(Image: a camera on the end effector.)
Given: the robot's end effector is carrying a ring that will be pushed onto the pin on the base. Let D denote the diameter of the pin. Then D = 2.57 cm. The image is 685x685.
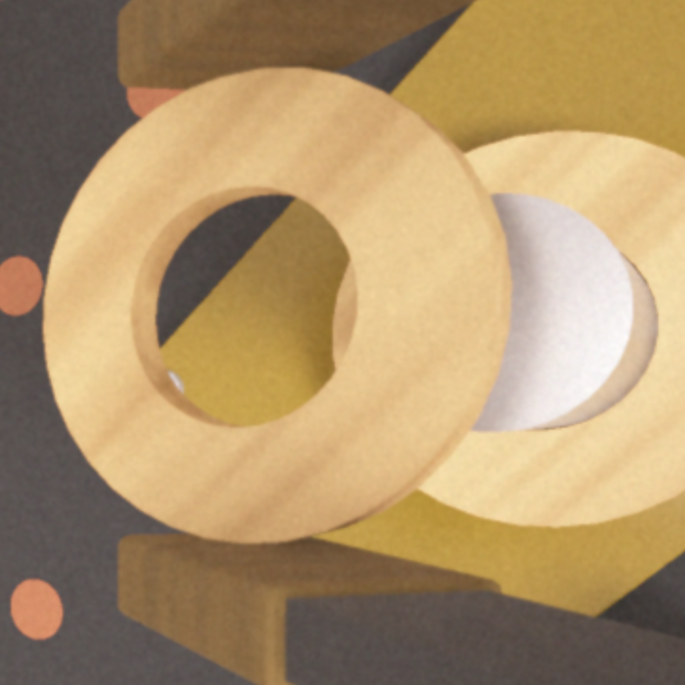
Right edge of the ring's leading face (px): (512, 294)
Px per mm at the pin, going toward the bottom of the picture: 9.3

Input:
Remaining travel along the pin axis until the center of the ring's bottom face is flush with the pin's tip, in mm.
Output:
Unclear from nearly end-on: roughly 8 to 22 mm. A look from the side would settle it.

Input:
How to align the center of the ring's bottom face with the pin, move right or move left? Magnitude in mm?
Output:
21.4 mm right

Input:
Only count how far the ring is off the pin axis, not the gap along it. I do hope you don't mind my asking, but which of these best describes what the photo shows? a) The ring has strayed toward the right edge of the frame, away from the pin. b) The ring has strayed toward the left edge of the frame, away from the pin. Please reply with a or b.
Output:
b
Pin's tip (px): (488, 313)
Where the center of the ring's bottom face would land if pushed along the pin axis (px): (287, 316)
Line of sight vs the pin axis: 11°
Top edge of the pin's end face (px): (488, 194)
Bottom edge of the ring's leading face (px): (257, 538)
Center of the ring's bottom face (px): (258, 311)
